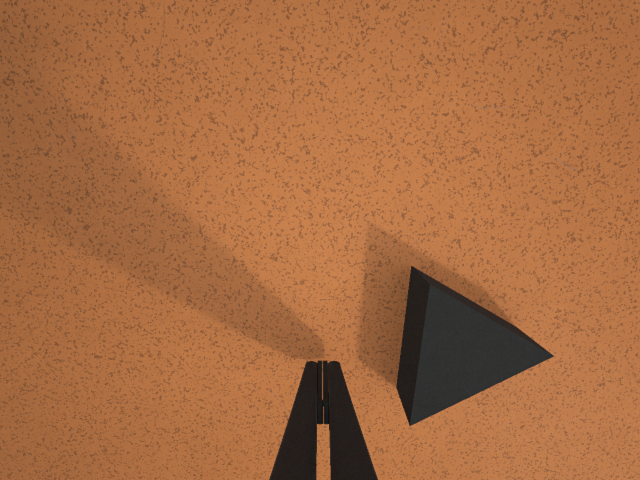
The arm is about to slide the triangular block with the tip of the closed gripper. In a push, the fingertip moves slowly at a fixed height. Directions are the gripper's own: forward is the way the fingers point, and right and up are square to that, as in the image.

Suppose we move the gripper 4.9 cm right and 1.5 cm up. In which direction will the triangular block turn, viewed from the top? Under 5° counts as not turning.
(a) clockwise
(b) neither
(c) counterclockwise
b

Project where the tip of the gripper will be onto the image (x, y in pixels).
[425, 340]

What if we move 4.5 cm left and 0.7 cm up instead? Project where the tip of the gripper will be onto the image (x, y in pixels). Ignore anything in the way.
[229, 356]
